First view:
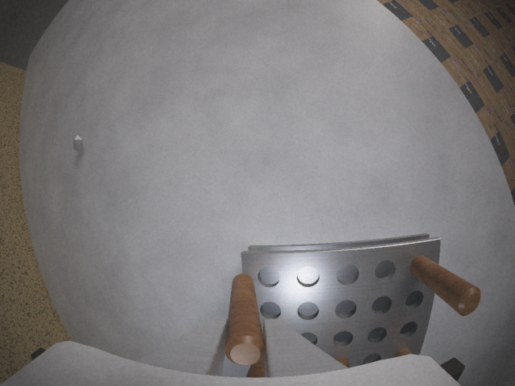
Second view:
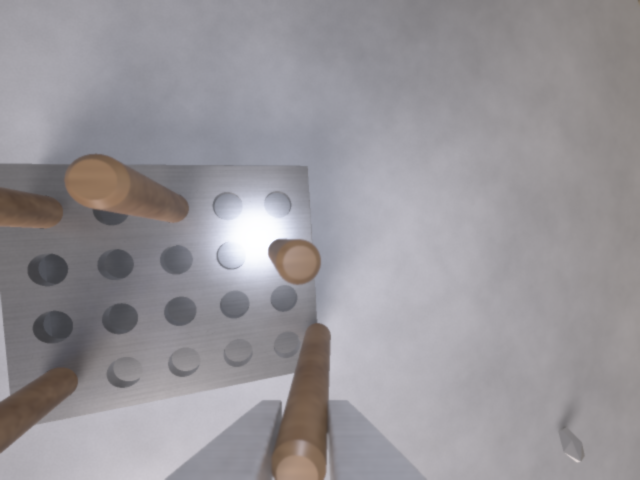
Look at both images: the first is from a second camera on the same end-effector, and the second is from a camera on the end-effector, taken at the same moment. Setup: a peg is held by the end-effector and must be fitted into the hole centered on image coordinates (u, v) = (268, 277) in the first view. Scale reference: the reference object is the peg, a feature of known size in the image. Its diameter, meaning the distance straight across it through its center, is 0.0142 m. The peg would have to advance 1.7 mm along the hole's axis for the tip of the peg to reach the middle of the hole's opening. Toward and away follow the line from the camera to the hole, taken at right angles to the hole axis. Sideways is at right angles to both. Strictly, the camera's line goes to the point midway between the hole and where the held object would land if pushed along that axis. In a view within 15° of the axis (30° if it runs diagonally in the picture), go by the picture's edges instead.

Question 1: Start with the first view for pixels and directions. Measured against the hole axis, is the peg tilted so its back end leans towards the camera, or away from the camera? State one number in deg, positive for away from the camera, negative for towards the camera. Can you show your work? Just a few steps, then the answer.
Leading end at (243, 282)
50 mm back along its center line: (244, 318)
If it were straight, that would be at (211, 320)
The difference has a component of 16.6 px towards the camera
At about 1.65 px/mm, that's 16.6 / 1.65 = 10.1 mm
Its back end leans asin(10.1 / 50) = 12° that way, so its leading end points away from the camera
So: -12
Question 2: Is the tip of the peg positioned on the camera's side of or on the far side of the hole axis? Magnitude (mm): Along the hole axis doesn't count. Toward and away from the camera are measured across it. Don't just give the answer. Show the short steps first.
The first view: leading end at (243, 282), hole at (268, 277)
The second view: leading end at (318, 334), hole at (287, 344)
Let g be the gap along the axis, d the offset away from the first view's camera, and s the offset to the right in the first view
s ≈ -12.0 mm
In the first view it looks 11.2 mm out along the axis: 0.4 g + 0.91 d + 0.09 s = 11.2
In the second view it looks 0.6 mm out along the axis: 0.41 g - 0.63 d - 0.66 s = 0.6
Solving: g = 1.7 mm, d = 12.7 mm
So: Far side, 12.7 mm
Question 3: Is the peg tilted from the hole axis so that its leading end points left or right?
Left
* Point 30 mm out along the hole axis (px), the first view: (257, 297)
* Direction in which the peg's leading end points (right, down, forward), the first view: [-0.07, 0.06, 1.00]
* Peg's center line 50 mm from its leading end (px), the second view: (308, 396)
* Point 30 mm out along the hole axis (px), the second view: (295, 374)
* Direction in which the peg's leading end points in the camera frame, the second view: [0.06, -0.06, 1.00]
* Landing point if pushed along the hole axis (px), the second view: (317, 332)
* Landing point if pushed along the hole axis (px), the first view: (243, 281)
